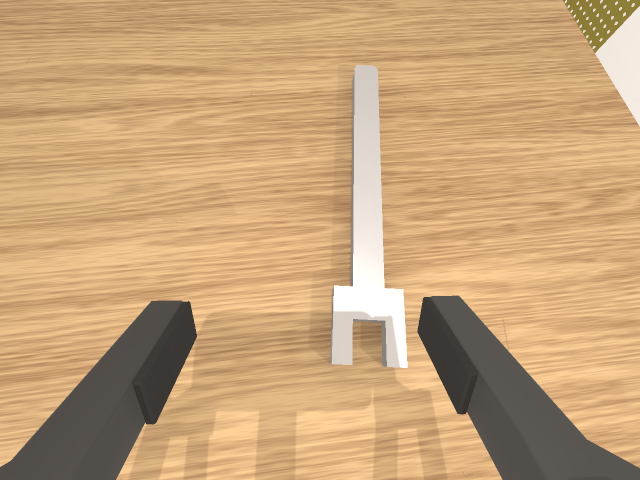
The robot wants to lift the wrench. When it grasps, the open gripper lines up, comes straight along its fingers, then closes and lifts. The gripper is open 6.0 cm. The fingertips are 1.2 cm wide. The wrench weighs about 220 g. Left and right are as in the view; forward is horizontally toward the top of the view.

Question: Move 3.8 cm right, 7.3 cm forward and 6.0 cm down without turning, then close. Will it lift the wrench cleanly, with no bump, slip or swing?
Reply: Yes.

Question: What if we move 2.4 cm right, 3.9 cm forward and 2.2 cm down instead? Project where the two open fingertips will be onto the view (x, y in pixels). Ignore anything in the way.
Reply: [293, 220] and [448, 218]

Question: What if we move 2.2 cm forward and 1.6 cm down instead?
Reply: [220, 257] and [396, 255]

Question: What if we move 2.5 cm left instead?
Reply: [94, 318] and [325, 313]

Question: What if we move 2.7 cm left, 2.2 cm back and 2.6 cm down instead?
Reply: [128, 398] and [318, 392]
